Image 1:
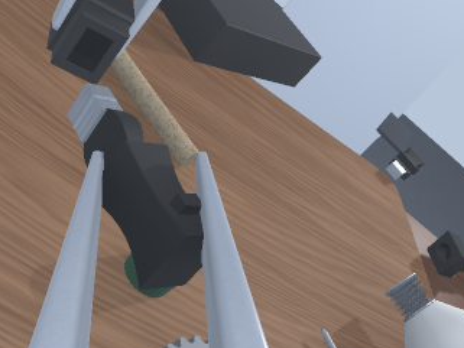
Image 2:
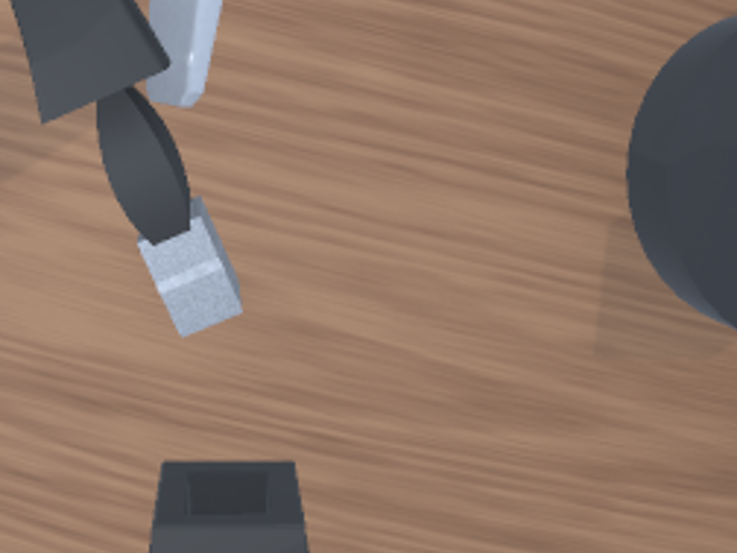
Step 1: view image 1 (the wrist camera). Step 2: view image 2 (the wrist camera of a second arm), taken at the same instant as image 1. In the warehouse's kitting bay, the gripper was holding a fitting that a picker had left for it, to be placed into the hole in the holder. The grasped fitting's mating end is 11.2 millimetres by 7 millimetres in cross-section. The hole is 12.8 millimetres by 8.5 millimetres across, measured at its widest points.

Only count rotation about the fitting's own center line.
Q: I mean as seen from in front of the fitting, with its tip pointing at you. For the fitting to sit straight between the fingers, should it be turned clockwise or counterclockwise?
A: Clockwise
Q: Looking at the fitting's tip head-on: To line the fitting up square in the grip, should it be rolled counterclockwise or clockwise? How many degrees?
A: Clockwise, 34°
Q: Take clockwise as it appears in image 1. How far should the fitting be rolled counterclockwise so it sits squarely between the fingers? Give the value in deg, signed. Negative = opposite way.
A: 34
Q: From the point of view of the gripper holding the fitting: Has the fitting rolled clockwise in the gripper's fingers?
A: Yes
